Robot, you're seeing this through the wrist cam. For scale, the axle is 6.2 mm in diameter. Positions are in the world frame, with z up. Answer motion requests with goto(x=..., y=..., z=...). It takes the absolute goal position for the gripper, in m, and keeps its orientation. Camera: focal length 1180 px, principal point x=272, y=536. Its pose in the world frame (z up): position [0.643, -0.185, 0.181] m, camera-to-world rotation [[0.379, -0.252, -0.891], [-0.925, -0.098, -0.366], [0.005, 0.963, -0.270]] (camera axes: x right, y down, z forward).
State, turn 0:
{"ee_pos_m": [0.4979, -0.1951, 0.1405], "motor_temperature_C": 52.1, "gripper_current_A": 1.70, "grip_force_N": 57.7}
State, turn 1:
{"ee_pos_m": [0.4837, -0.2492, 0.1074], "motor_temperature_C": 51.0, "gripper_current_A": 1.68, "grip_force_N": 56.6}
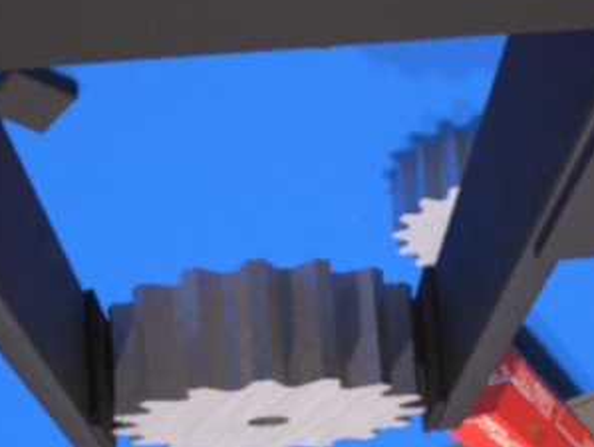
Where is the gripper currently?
[0.4837, -0.2492, 0.1074]

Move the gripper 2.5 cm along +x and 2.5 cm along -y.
goto(x=0.5087, y=-0.2742, z=0.1074)

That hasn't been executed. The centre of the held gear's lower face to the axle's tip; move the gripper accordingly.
goto(x=0.5127, y=-0.2467, z=0.0796)
